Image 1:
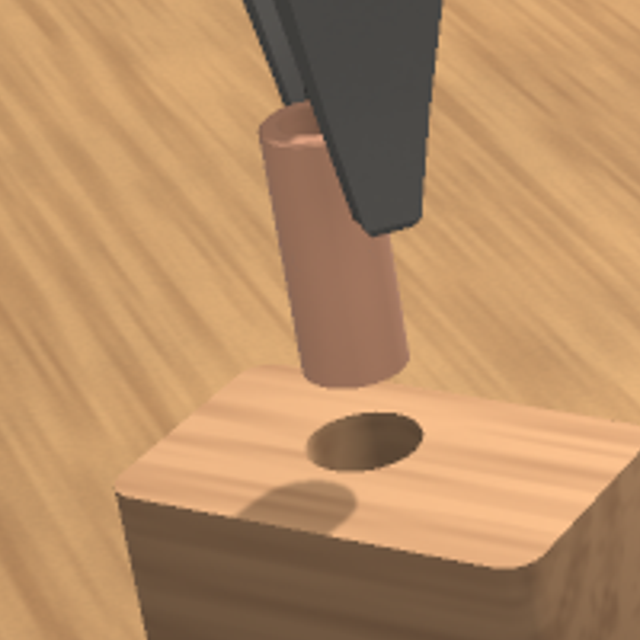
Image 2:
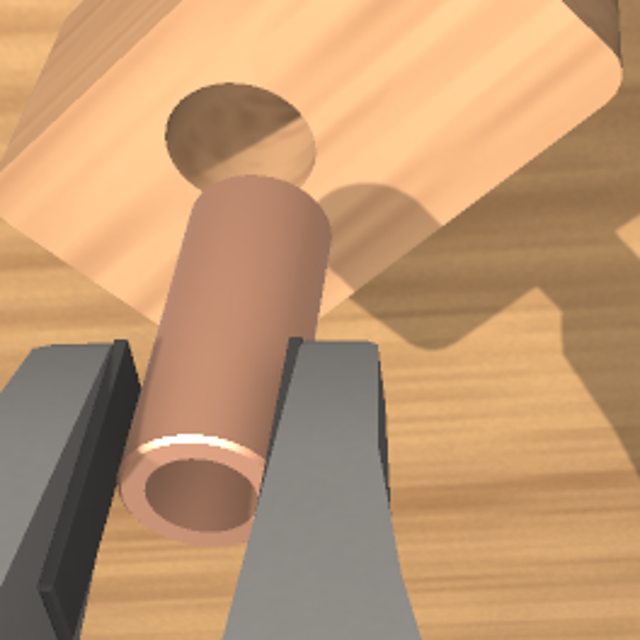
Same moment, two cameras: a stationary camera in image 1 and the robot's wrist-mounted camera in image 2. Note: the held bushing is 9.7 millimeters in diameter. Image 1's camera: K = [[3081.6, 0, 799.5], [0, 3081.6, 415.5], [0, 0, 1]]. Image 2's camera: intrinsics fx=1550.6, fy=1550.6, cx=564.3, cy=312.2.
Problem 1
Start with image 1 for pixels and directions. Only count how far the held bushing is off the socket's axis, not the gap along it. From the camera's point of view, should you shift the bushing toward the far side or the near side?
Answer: The far side

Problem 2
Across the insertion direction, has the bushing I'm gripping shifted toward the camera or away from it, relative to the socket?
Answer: It has shifted toward the camera.
